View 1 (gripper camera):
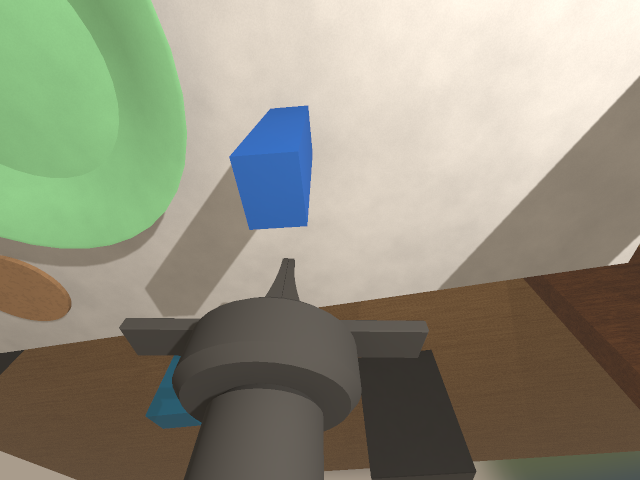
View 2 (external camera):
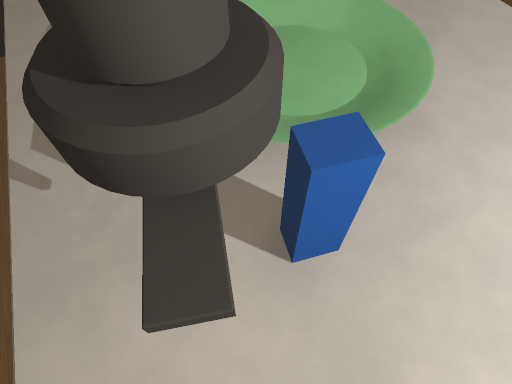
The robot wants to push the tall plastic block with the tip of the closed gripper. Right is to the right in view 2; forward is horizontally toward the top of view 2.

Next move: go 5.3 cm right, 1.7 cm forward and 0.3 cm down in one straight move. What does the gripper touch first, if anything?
The tall plastic block
